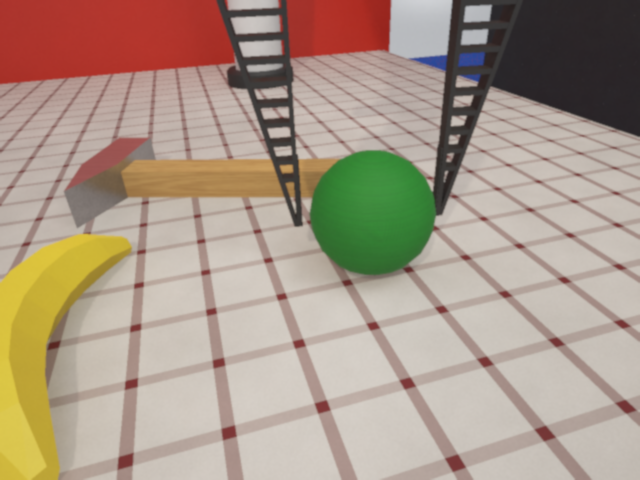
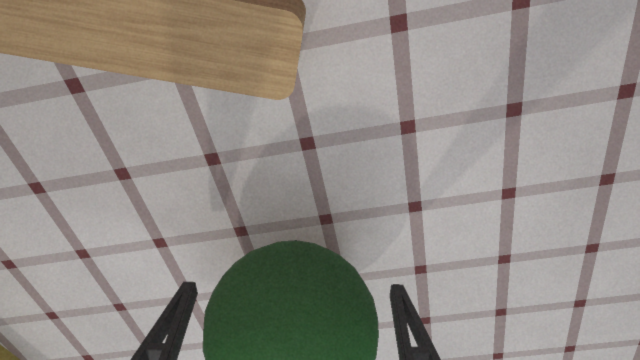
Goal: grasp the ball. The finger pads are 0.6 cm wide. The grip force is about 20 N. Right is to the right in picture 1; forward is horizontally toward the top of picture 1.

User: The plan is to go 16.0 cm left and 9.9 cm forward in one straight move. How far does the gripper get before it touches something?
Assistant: About 1.0 cm
